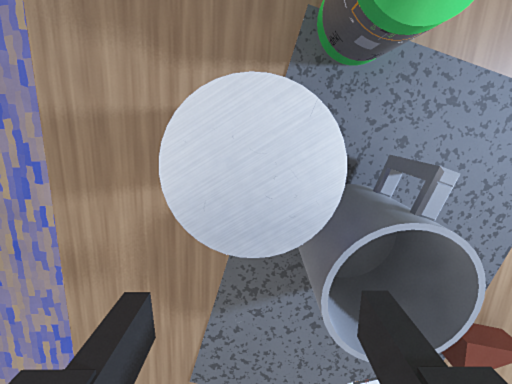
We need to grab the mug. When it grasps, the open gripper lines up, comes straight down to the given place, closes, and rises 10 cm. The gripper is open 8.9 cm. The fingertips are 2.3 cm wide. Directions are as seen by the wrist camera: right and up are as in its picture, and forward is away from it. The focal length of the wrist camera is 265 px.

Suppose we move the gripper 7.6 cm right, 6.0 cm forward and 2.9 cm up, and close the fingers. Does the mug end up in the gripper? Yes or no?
Yes
